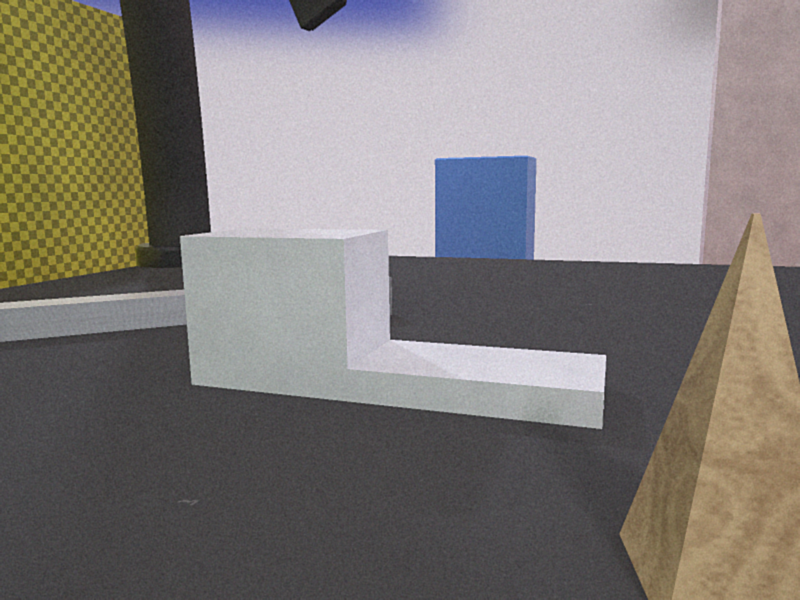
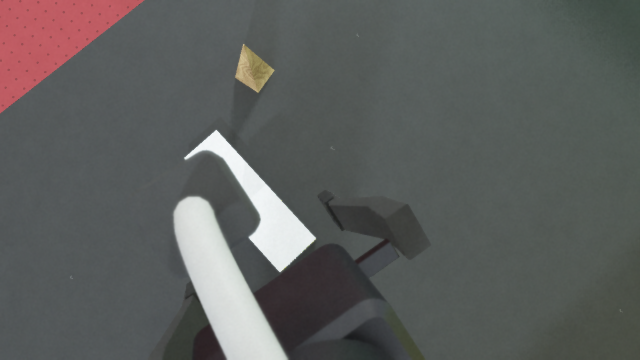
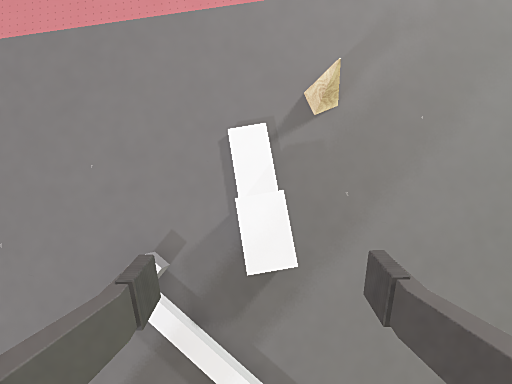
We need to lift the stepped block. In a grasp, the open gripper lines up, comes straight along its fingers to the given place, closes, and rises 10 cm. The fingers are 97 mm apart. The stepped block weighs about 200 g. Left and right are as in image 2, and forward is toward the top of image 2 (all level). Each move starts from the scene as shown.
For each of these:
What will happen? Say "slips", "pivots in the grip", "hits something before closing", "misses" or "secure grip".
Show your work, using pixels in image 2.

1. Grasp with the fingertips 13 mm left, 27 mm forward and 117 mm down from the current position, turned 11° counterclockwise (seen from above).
Open fingertips: (231, 255) and (303, 182)
Their height above the table: 36 mm
Way in: clear.
The fingers overlap it by 30 mm from their tips.
Width at the pads: 44 mm
Once gripped, the pads press on it head-on.
Weight: about 200 g
Center of mass: (265, 216)
The pads can hold that.
Answer: secure grip

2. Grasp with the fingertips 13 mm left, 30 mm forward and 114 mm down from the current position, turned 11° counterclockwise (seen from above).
Open fingertips: (231, 252) and (304, 179)
Their height above the table: 39 mm
Way in: clear.
The fingers overlap it by 27 mm from their tips.
Width at the pads: 43 mm
Once gripped, the pads press on it head-on.
Weight: about 200 g
Center of mass: (265, 216)
The pads can hold that.
Answer: secure grip
